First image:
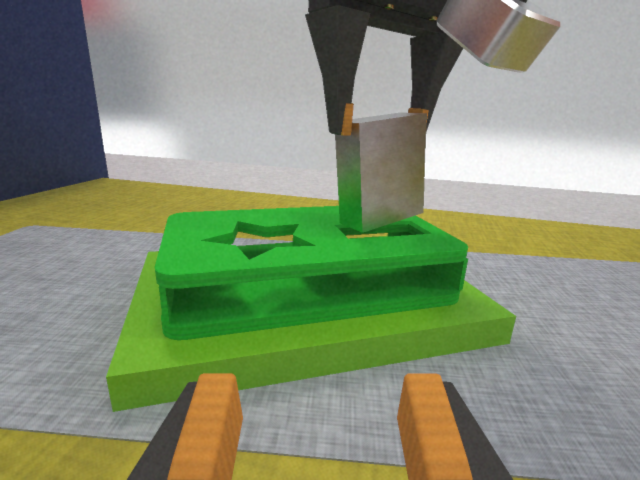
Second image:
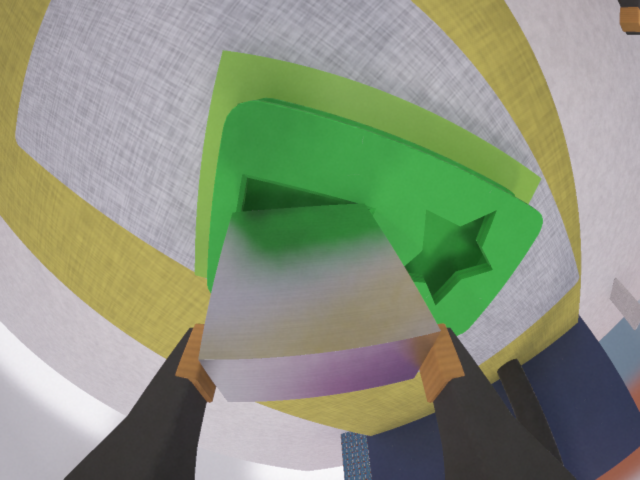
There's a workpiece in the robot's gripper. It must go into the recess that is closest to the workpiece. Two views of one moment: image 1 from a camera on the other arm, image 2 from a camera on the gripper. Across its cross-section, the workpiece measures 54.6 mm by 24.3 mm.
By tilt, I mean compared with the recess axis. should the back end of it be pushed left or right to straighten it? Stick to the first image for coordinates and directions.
right
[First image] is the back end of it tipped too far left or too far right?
left
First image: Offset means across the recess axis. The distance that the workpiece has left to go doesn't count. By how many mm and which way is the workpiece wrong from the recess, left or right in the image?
0.9 mm left
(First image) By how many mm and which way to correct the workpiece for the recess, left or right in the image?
0.9 mm right
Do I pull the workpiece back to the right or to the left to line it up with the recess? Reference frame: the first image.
right
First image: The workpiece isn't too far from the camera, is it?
Yes, it is.
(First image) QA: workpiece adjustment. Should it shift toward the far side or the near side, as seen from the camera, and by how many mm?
Near side, 1.8 mm
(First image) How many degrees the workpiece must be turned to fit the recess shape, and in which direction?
17° clockwise
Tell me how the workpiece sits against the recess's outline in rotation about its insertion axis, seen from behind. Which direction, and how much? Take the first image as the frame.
Counterclockwise, 17 degrees
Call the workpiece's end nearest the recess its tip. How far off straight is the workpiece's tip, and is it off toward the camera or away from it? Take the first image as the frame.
3°, away from the camera
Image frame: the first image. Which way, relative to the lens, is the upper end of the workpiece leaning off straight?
Toward the lens
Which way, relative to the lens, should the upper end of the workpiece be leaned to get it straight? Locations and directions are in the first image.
Away from the lens
